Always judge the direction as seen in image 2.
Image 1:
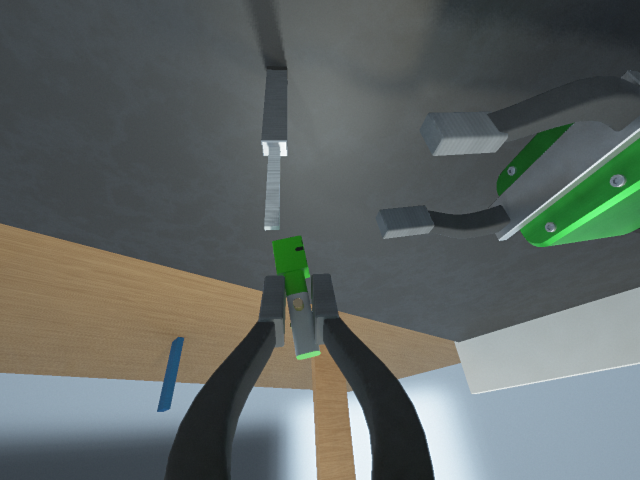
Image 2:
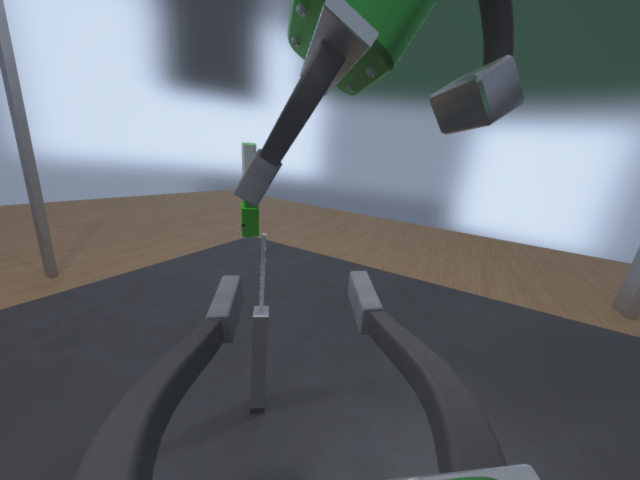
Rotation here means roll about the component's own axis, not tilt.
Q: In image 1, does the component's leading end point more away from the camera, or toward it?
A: Away
